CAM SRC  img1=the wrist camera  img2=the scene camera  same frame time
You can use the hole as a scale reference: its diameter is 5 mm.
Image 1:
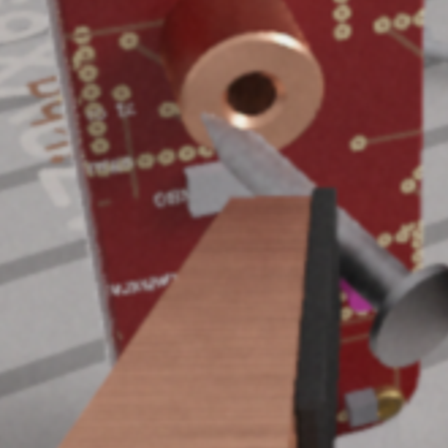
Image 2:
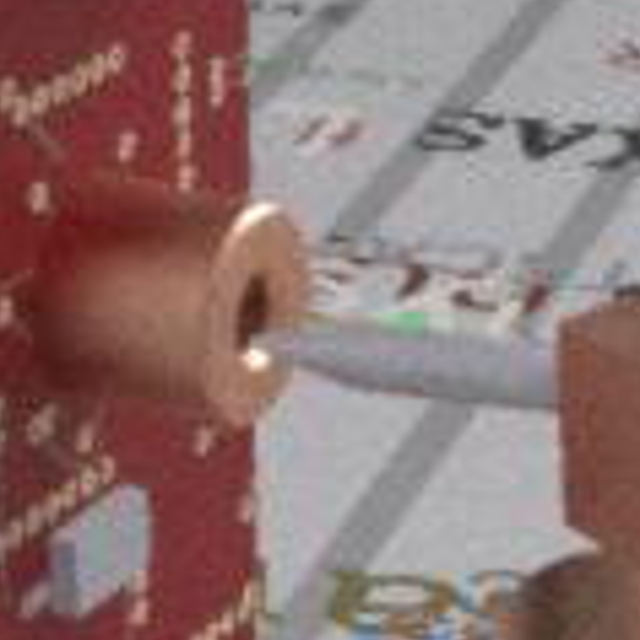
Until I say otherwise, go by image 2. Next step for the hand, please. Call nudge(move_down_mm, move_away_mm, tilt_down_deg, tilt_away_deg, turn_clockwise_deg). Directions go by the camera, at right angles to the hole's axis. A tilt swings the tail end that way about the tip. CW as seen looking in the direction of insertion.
nudge(-1.7, 5.1, 4, -20, 0)
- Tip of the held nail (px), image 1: [203, 115]
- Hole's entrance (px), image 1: [253, 99]
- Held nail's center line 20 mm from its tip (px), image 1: [329, 232]
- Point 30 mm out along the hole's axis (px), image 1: [341, 296]
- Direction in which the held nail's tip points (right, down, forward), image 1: [-0.63, -0.51, 0.58]
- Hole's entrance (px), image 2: [260, 316]
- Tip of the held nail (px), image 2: [250, 342]
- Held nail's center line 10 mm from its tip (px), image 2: [416, 362]
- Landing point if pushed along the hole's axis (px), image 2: [218, 336]
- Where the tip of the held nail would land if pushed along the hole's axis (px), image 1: [198, 103]
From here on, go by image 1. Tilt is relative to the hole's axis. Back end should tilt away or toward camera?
toward
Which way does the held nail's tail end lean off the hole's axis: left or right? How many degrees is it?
18 degrees right
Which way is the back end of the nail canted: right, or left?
It's canted right.
